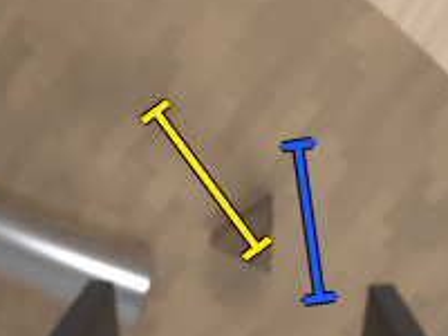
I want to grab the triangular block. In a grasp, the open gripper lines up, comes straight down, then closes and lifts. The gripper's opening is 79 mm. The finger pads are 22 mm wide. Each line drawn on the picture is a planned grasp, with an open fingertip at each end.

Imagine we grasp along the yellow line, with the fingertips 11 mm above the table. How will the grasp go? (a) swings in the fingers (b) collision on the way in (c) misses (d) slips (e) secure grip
b
